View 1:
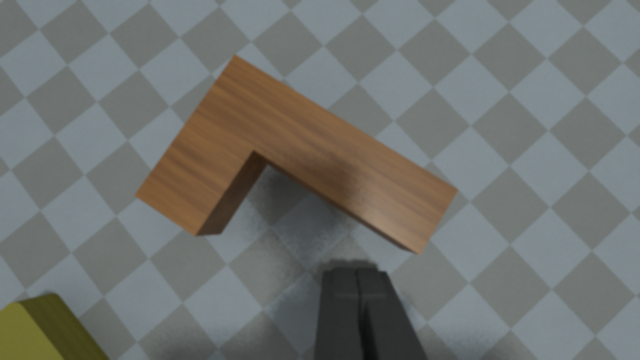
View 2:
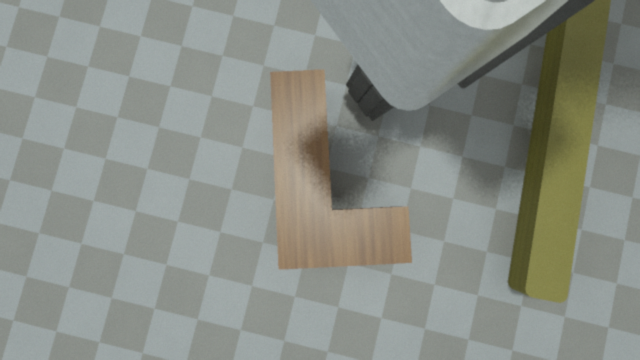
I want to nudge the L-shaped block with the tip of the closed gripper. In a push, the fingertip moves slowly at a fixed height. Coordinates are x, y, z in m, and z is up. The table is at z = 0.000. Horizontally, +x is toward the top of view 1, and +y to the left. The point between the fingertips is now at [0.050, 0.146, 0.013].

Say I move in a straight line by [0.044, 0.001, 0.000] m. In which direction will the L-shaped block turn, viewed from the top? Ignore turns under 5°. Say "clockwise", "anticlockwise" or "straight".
anticlockwise
